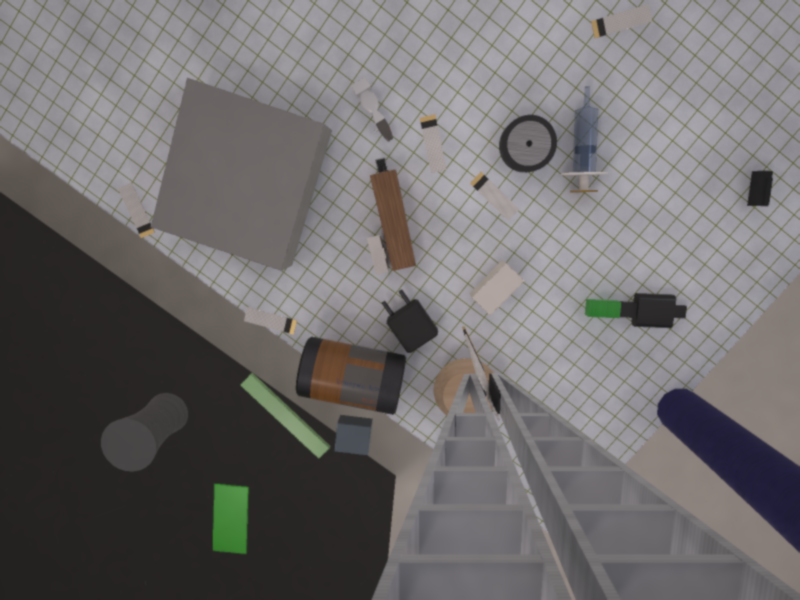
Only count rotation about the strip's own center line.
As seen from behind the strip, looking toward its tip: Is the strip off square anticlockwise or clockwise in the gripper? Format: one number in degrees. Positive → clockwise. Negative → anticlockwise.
-26

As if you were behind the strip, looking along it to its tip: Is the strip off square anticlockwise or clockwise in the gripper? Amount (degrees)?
Anticlockwise, 26°

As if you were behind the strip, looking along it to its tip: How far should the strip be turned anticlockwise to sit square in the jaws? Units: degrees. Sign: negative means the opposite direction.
-26

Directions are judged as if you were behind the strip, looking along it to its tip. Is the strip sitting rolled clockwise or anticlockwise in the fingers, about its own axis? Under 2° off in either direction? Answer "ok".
Anticlockwise
